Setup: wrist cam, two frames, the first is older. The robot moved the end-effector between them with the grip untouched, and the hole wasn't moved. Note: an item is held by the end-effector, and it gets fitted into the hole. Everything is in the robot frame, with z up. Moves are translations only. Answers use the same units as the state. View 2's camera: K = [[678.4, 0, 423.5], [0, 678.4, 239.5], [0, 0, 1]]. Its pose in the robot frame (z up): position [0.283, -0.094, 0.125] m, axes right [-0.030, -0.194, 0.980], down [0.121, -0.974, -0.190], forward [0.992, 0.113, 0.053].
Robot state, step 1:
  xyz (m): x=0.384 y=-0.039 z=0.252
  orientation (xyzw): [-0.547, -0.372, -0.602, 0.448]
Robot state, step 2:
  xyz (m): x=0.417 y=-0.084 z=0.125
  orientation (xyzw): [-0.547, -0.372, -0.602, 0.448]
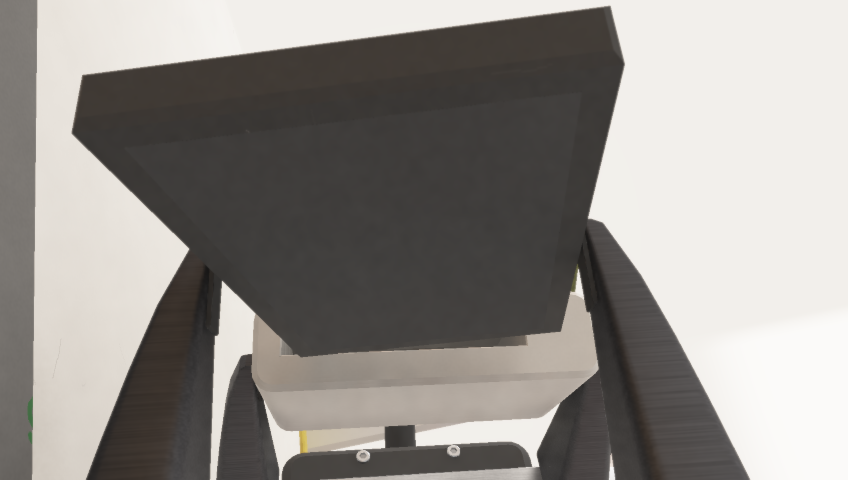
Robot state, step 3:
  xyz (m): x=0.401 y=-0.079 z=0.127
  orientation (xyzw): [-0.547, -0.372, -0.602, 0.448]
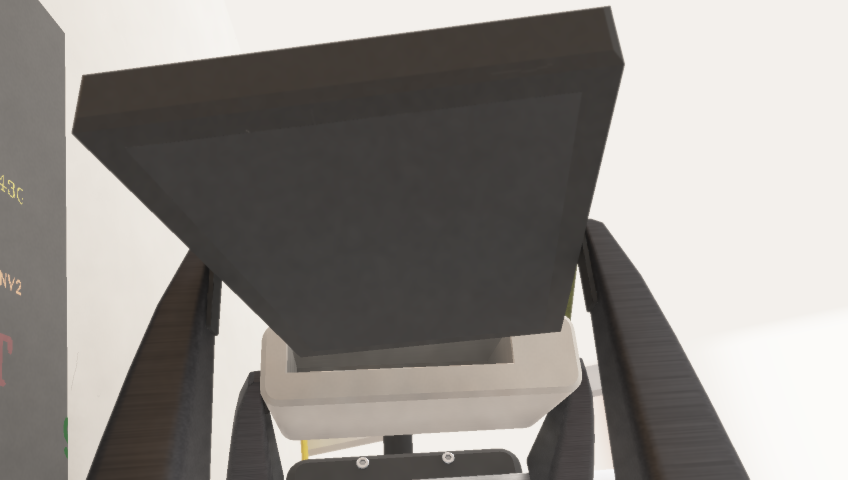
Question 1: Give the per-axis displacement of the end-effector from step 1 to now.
x=0.017 y=-0.040 z=-0.125

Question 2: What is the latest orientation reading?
[-0.547, -0.372, -0.602, 0.448]

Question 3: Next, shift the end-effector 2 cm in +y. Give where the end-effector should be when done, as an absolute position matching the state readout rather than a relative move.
x=0.401 y=-0.059 z=0.127
